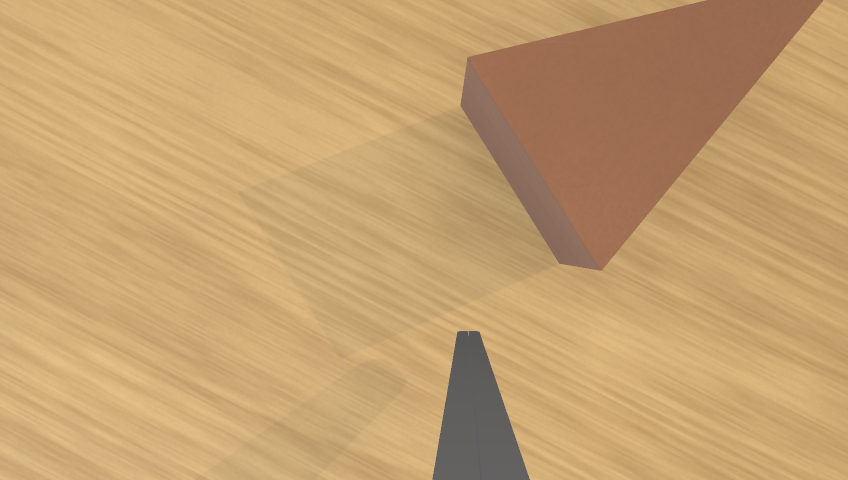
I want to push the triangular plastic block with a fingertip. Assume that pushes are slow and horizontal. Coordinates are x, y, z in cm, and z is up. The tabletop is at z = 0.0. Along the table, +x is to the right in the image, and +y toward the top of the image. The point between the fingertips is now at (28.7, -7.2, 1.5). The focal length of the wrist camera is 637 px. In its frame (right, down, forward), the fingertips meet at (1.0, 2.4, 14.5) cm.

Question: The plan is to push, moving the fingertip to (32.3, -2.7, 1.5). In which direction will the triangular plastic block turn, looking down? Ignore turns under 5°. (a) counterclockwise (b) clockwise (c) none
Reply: a
